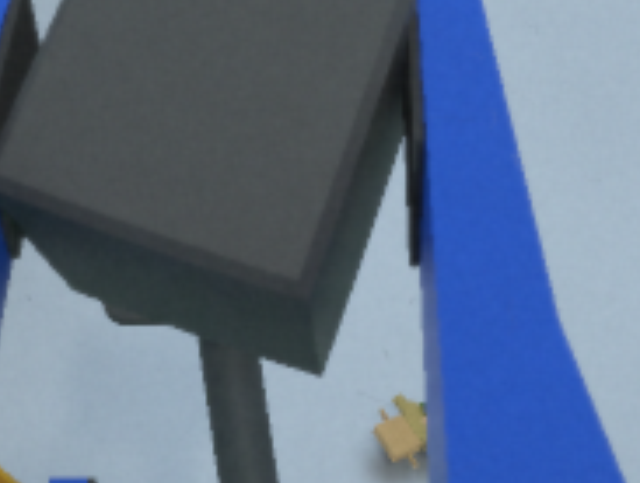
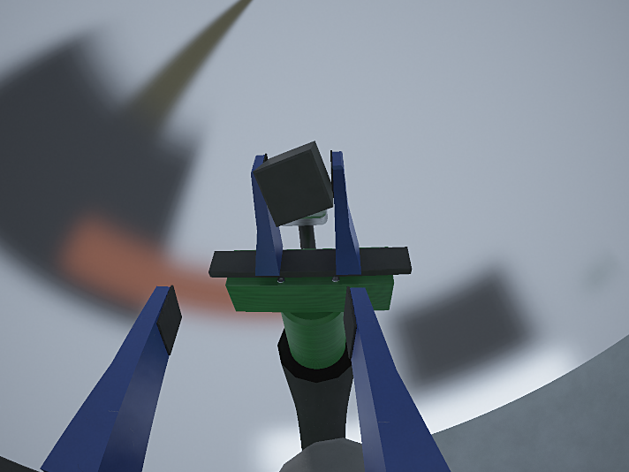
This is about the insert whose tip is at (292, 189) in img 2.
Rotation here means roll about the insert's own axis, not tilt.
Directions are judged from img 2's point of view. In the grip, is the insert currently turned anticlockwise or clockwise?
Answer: Anticlockwise
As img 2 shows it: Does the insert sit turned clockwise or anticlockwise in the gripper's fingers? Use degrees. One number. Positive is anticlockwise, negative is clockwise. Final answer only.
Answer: 18.4
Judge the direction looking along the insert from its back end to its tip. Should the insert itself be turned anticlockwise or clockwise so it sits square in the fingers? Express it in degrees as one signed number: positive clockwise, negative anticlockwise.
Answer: -18.4
